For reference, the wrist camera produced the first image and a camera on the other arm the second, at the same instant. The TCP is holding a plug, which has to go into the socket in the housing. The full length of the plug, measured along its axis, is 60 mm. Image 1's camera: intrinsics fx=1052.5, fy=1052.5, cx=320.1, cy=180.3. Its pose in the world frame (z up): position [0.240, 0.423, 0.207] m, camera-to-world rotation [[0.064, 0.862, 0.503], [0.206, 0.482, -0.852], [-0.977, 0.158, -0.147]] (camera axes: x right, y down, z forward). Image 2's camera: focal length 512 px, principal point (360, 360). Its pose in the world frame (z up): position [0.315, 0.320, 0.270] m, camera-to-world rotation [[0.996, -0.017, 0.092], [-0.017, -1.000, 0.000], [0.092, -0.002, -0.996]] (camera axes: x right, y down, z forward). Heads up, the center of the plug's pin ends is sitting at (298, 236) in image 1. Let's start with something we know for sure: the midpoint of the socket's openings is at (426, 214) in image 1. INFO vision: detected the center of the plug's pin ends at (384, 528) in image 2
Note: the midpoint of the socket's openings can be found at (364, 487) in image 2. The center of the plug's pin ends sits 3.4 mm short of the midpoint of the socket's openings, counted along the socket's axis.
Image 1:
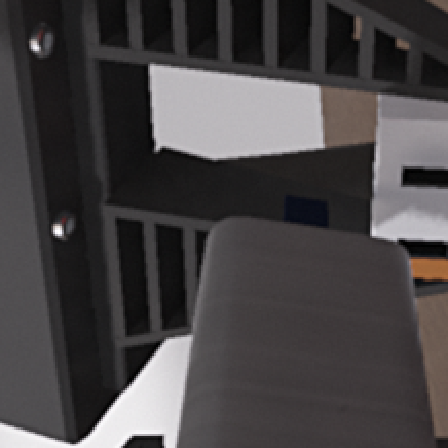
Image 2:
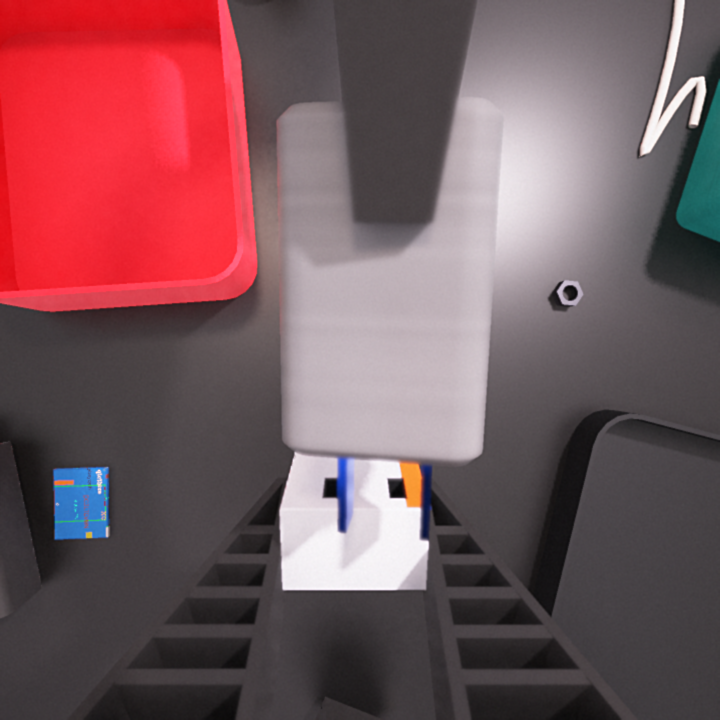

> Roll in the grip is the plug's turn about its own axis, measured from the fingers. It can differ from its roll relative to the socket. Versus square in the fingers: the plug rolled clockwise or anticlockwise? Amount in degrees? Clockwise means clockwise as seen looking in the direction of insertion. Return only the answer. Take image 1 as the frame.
Clockwise, 9.5 deg
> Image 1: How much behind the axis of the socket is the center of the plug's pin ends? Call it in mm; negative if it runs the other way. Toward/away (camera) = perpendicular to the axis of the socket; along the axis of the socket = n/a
2.9
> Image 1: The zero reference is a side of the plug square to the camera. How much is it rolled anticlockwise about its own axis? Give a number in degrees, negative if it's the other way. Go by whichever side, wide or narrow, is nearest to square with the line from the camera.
-9.3
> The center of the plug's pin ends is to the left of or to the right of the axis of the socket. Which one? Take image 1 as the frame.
Left
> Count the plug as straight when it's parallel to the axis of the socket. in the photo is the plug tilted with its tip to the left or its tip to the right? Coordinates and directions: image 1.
left
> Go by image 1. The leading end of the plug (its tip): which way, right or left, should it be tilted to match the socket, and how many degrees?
Right, 4.1°
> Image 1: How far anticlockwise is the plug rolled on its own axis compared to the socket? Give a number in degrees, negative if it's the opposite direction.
-9.5
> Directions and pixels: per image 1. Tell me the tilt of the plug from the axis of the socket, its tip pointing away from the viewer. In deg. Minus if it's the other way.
-0.4
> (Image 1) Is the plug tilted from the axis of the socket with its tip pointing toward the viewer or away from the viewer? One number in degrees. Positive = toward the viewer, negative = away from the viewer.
0.4
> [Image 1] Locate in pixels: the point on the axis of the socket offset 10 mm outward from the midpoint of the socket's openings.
(427, 252)
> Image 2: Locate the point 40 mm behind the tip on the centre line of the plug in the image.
(390, 275)
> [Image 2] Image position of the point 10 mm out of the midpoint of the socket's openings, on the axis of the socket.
(365, 441)
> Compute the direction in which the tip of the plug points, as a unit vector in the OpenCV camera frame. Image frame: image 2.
[-0.01, 0.98, 0.20]
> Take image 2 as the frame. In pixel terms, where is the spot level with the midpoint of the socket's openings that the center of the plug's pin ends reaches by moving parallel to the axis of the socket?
(384, 546)
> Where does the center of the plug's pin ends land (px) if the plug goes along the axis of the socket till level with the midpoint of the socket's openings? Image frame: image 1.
(299, 223)
